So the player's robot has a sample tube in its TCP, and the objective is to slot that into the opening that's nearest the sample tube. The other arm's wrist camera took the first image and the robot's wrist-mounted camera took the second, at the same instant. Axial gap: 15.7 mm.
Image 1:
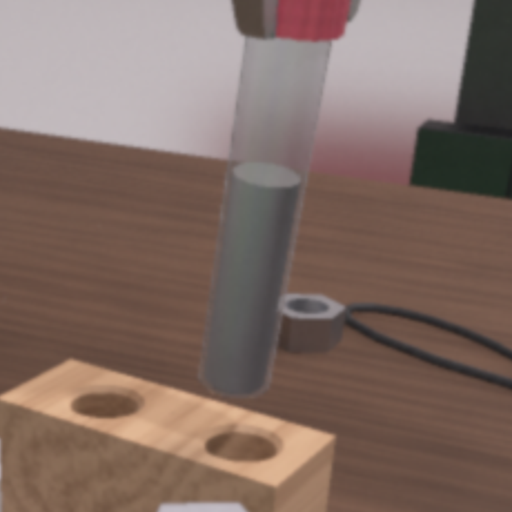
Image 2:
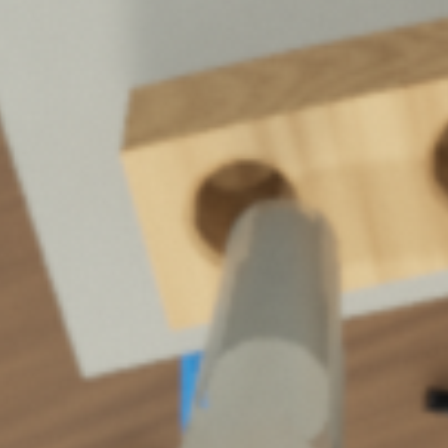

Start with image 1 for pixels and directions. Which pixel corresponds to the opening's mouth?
[241, 442]
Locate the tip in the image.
[233, 383]
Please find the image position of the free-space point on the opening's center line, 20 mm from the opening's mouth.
[246, 376]
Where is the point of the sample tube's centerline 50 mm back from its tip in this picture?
[261, 207]
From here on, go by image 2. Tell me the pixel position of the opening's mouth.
[246, 214]
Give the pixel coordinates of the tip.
[283, 250]
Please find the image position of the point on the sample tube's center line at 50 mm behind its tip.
[272, 369]
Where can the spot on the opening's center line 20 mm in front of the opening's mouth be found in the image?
[253, 252]
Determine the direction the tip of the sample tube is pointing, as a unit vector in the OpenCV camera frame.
[0.09, -0.50, 0.86]
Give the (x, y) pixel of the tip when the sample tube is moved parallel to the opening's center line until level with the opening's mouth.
[277, 220]
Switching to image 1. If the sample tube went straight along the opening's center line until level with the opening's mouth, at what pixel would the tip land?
[229, 434]
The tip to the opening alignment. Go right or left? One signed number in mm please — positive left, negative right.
-4
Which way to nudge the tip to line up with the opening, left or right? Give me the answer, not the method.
right
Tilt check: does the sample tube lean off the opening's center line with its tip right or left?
left
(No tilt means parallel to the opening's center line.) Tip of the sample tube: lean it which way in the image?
Right
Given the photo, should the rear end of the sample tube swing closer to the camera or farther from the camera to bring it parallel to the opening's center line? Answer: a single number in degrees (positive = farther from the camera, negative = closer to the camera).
5
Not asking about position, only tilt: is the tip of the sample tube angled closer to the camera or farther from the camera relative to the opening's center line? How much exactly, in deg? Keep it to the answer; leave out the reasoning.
farther, 5 degrees
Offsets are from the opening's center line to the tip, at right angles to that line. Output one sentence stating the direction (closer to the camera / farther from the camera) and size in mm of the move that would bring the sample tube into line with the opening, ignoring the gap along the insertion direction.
Move it 5 mm closer to the camera.
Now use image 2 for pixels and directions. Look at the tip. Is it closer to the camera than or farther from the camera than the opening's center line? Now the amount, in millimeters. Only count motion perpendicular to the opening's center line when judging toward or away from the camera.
farther, 2 mm
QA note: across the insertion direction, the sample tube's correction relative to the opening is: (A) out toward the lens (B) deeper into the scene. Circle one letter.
A
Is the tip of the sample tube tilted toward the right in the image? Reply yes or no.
yes
